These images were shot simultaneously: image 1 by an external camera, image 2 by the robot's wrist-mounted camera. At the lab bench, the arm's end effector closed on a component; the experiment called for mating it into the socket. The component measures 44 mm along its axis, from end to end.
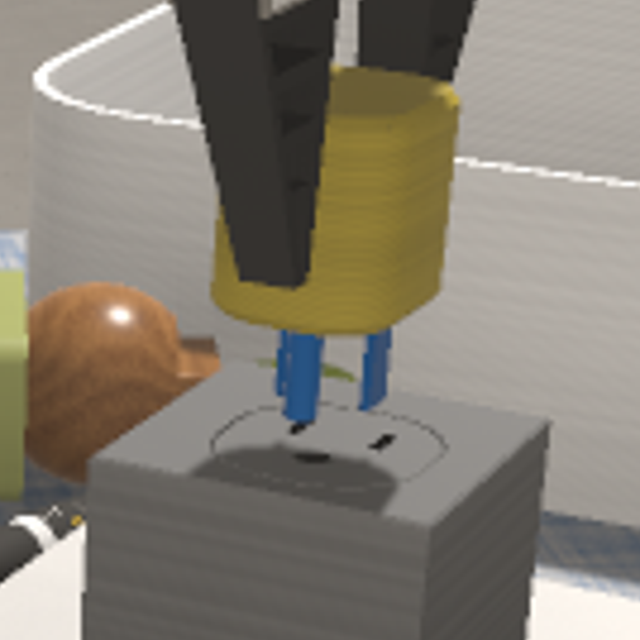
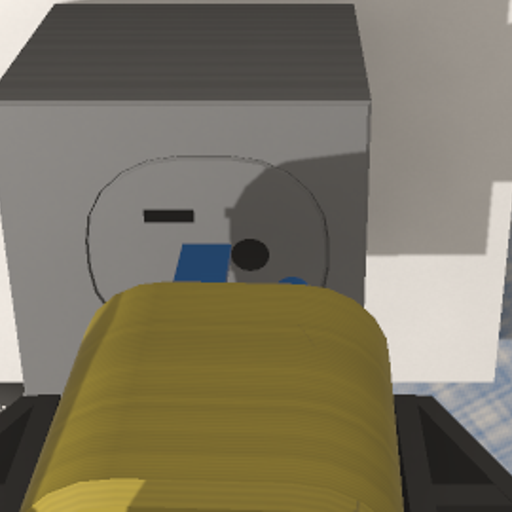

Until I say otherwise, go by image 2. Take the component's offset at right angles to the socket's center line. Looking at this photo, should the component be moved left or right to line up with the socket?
It should be moved left.
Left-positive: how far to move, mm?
6 mm
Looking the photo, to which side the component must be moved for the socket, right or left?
Left
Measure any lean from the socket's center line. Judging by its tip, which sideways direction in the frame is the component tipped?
Right
